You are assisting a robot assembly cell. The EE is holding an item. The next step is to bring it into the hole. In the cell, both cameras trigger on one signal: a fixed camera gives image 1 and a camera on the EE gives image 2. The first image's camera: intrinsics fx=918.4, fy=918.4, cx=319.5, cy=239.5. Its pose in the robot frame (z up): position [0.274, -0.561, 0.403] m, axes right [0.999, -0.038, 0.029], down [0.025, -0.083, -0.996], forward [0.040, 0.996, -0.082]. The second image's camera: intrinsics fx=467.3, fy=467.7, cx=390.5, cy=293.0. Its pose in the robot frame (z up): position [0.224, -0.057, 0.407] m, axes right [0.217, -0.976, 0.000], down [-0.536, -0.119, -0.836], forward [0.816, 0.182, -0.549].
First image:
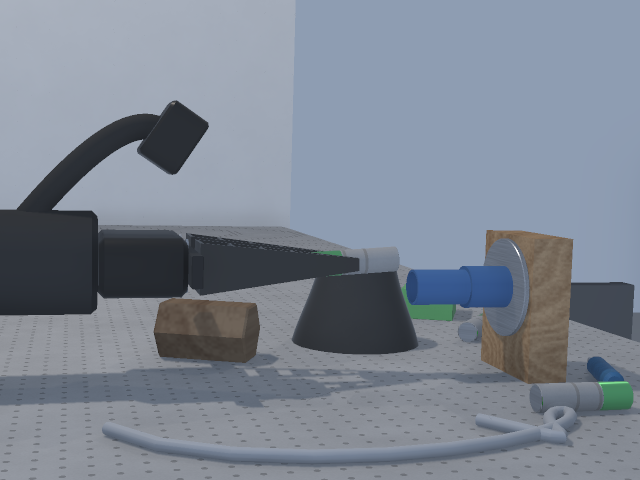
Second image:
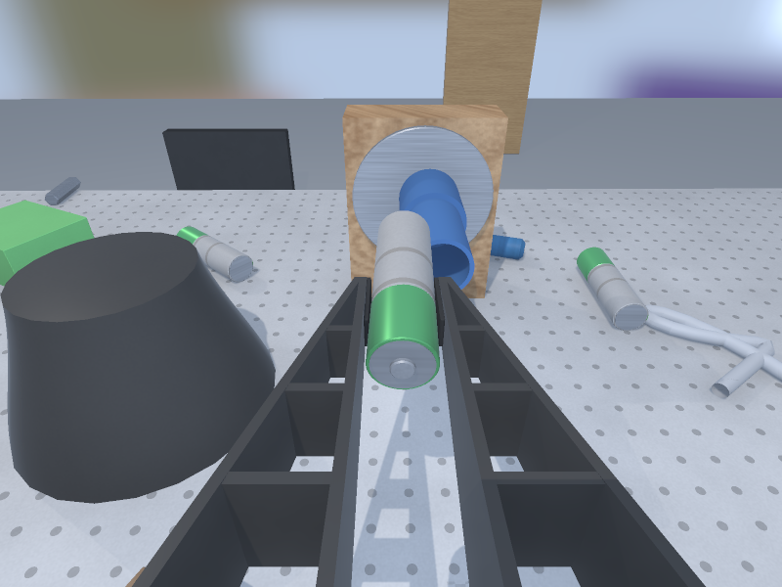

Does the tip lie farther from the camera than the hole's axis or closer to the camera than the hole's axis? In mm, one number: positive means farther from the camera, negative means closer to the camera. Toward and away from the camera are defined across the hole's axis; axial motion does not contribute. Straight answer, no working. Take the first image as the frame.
9.8
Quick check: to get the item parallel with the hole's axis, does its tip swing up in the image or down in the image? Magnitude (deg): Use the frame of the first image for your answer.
Down, 4°
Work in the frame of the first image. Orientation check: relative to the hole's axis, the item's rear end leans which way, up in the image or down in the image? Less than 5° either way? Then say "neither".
neither
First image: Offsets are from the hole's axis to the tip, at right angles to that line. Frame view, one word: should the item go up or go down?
down
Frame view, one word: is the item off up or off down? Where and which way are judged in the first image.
up
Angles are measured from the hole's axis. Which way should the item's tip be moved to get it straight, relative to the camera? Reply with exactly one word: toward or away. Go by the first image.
away
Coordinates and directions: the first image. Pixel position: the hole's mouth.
(412, 287)
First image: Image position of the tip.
(396, 258)
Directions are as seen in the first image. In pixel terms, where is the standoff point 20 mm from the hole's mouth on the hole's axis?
(378, 287)
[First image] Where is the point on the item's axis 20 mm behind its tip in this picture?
(362, 261)
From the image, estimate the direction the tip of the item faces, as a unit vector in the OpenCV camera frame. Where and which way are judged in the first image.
[0.97, -0.06, 0.22]
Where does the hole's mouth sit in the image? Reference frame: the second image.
(441, 269)
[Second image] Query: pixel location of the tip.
(403, 233)
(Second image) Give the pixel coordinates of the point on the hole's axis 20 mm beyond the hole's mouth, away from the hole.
(448, 306)
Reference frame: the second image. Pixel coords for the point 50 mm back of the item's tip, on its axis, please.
(402, 366)
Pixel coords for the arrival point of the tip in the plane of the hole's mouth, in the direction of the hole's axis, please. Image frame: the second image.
(403, 223)
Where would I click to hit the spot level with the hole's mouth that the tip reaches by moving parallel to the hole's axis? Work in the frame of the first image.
(406, 258)
